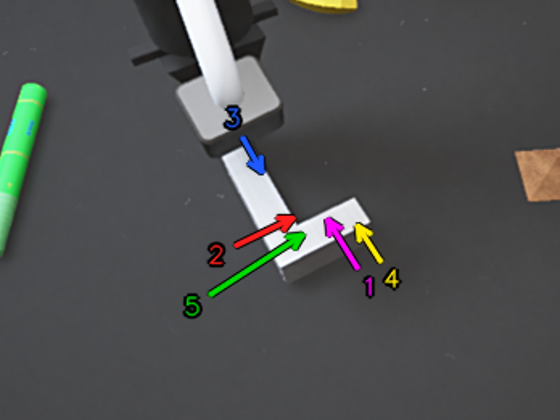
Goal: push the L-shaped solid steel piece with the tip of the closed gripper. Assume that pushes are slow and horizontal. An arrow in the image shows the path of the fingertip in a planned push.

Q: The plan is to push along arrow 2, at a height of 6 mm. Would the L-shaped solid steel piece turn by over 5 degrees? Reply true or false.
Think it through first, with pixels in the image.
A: The push goes from [236, 245] to [292, 218].
In the image, it goes mostly right.
The center of mass is at [285, 216]. Projected to the push's height, it's at [287, 221].
The push's line passes through the center of mass.
Pushing right, through the center of mass, slides it with almost no turn.
Answer: false
